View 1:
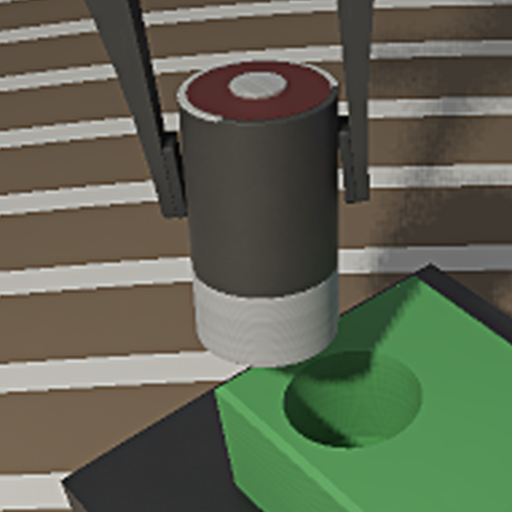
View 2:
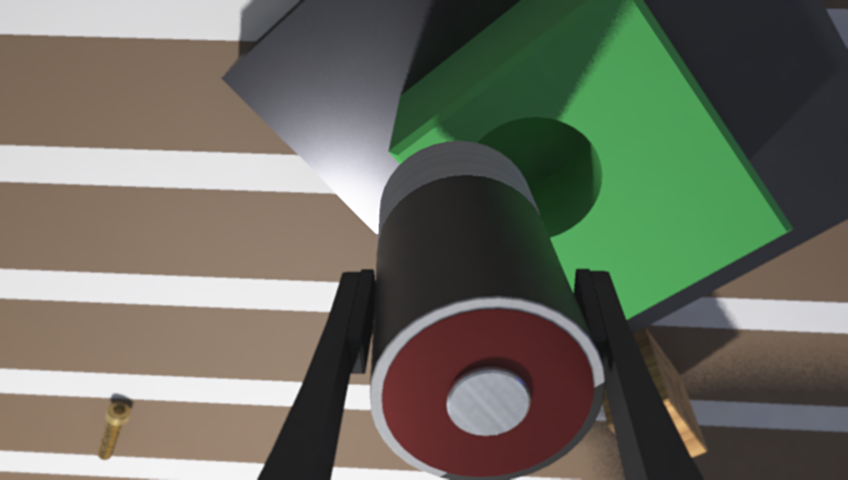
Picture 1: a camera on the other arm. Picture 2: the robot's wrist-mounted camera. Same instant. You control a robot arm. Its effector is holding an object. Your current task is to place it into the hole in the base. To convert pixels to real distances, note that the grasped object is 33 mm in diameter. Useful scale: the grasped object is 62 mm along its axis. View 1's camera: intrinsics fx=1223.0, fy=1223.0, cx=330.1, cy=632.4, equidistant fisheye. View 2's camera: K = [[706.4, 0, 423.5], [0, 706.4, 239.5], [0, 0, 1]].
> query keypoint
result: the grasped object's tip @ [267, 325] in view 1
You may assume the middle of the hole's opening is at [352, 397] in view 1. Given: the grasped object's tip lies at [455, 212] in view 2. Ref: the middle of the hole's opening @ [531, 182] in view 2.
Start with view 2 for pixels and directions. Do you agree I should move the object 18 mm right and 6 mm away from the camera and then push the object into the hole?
Not yet. Swing the object's rear end 5.5° left and 4.9° away from the camera, pivoting on its tip. Then make that move, and push it straight in.

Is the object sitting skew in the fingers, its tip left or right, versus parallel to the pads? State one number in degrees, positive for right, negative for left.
-5.1
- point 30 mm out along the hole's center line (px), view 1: [342, 303]
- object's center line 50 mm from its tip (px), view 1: [260, 135]
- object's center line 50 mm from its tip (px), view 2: [479, 351]
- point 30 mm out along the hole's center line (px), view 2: [542, 250]
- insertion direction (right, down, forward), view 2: [0.05, -0.54, 0.84]
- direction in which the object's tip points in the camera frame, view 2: [-0.03, -0.46, 0.89]
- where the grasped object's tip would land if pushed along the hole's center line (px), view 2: [456, 167]
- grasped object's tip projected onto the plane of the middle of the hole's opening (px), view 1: [278, 390]
